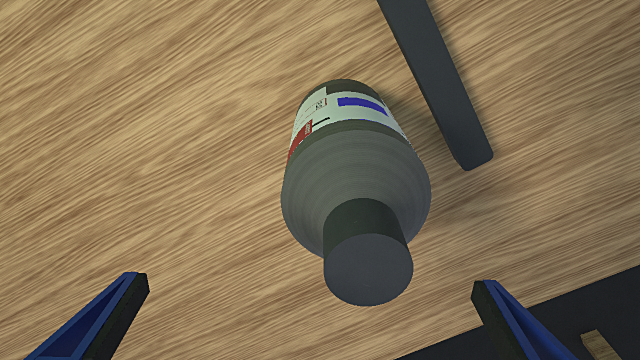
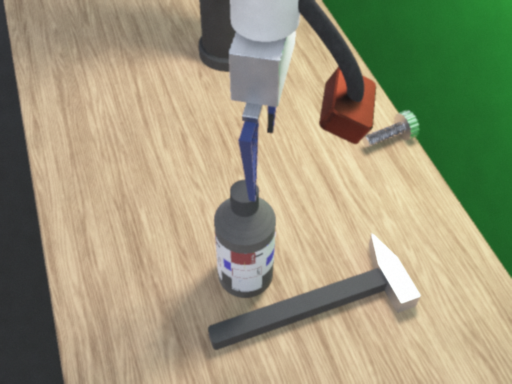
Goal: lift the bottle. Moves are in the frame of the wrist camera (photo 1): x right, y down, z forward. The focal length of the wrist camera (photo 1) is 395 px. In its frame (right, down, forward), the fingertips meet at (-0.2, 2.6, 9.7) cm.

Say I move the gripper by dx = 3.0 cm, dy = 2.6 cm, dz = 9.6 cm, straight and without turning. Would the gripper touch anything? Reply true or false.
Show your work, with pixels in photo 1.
Path of the gripper's tip: (311, 285) to (377, 286)
Height above the table: 17.7 cm to 10.0 cm
Nothing is in the way.
Answer: false

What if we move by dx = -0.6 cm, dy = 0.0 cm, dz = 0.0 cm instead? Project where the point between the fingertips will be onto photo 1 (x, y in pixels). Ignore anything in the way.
(287, 285)

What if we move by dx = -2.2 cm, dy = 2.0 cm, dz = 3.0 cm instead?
(244, 321)
